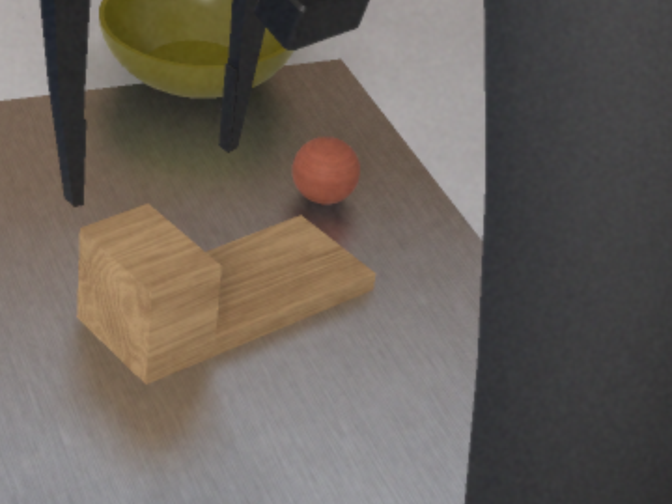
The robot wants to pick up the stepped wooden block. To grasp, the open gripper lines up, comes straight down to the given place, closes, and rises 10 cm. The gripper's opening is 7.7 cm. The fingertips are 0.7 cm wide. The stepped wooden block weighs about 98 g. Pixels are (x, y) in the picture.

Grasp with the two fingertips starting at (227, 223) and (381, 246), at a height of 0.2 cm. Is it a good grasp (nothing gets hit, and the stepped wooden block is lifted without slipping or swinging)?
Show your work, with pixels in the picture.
Way in: clear.
The fingers overlap it by 0.8 cm from their tips.
They meet a corner or a slope.
That's too steep for friction to hold.
Answer: No
